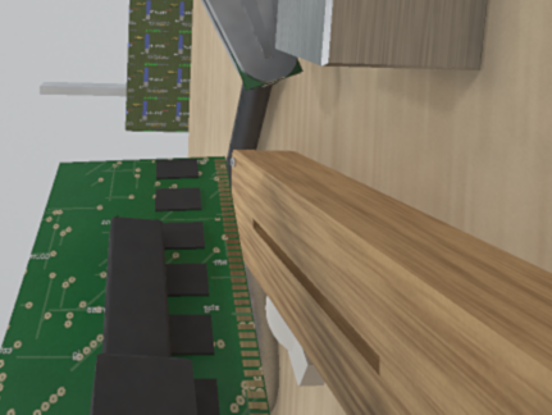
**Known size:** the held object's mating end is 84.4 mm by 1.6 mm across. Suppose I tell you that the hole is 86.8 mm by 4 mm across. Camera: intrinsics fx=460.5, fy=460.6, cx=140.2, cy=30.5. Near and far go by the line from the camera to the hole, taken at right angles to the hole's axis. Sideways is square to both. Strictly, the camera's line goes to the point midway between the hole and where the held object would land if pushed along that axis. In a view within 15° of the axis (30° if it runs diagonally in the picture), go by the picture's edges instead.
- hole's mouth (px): (296, 272)
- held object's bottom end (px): (243, 261)
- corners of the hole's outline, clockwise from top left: (253, 217), (379, 356), (379, 376), (253, 228)
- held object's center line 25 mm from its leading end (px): (151, 263)
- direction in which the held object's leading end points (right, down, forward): [0.99, -0.06, -0.09]
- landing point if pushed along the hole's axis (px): (316, 261)
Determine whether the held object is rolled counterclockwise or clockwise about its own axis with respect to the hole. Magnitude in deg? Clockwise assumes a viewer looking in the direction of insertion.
28° clockwise
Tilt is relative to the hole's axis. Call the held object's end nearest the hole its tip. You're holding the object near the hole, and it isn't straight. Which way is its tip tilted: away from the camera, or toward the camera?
toward
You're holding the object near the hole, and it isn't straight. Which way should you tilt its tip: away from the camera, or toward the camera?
away
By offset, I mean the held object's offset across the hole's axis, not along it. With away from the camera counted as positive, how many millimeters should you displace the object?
16.0 mm
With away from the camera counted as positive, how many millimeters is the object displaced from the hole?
-16.0 mm
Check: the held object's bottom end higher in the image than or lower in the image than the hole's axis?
higher
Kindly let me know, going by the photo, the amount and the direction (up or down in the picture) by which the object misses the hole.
Up, 2.8 mm
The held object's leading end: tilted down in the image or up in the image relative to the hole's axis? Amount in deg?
1° up
